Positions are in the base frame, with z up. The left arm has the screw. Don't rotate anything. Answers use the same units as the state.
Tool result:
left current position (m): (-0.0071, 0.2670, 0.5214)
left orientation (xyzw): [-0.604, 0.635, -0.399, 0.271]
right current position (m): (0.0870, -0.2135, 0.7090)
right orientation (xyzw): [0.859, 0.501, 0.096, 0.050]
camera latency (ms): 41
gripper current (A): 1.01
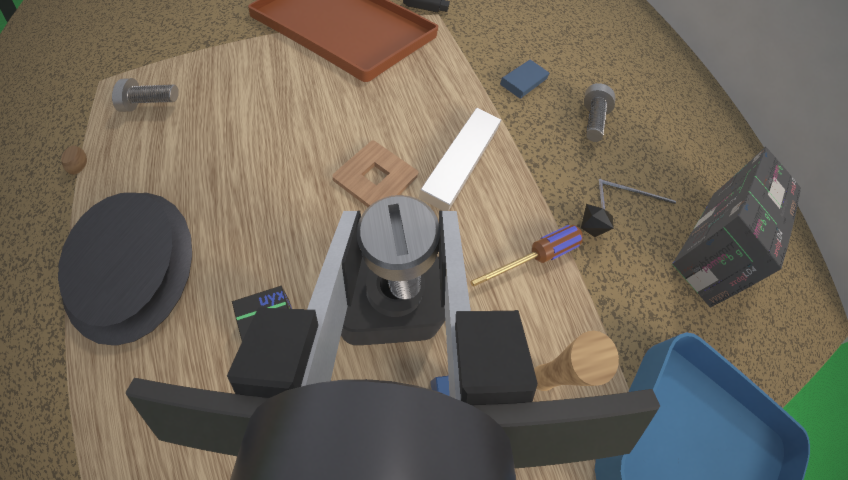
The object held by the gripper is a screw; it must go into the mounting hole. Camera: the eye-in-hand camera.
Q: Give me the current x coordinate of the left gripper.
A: -0.0071 m
